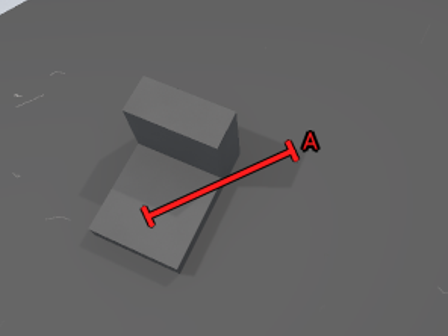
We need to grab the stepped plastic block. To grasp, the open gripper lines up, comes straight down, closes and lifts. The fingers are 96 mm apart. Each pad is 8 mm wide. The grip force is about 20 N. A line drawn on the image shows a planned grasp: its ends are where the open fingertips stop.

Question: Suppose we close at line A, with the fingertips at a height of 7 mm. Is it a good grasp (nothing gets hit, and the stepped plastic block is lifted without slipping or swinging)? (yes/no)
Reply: no
